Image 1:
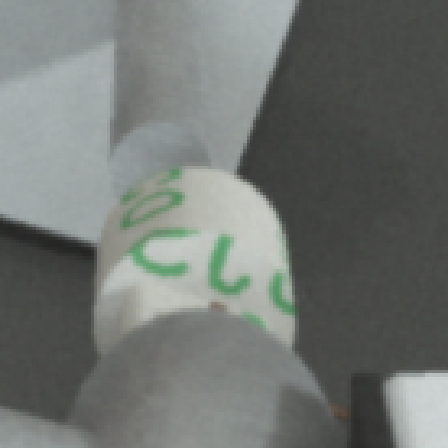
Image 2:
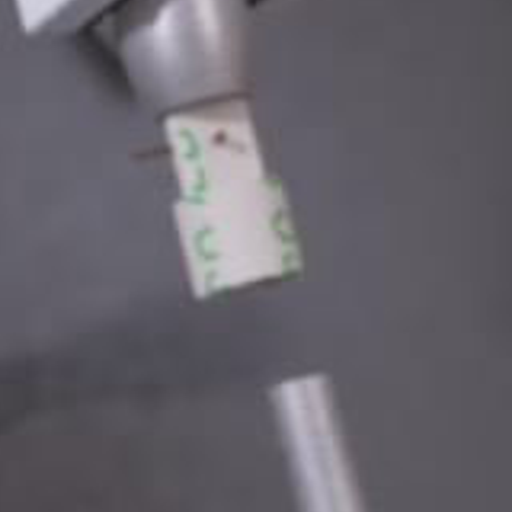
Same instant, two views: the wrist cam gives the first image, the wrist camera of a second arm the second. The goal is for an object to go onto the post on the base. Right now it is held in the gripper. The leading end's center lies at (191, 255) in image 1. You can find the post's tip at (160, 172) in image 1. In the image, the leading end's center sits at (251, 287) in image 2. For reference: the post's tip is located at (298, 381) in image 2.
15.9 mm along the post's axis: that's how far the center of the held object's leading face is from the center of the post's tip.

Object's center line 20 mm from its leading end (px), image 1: (195, 349)
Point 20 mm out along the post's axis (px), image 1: (161, 252)
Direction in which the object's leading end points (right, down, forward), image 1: [0.02, -0.52, 0.85]
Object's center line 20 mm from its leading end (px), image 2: (219, 165)
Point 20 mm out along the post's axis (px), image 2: (265, 256)
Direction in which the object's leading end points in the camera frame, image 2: [0.24, 0.96, -0.14]
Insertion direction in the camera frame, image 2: [0.24, 0.96, -0.14]
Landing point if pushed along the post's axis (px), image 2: (277, 386)
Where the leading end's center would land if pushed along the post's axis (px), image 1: (188, 192)
